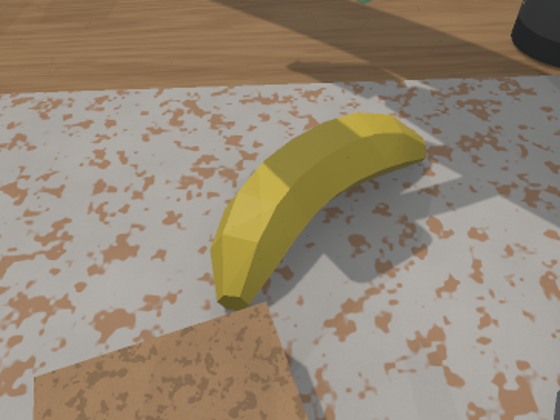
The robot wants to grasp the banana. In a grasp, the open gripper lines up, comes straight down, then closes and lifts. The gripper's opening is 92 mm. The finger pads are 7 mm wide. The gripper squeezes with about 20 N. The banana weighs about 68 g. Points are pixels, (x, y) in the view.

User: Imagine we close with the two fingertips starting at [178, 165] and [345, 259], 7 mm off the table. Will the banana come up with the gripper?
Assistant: Yes.
